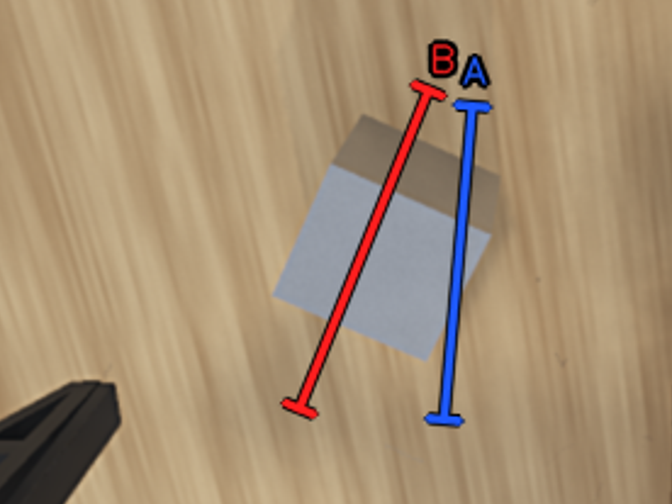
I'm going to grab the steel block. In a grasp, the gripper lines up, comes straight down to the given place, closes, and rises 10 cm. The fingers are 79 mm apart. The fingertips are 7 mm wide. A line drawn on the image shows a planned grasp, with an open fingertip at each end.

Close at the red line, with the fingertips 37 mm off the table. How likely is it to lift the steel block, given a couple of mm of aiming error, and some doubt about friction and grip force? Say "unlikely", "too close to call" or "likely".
unlikely
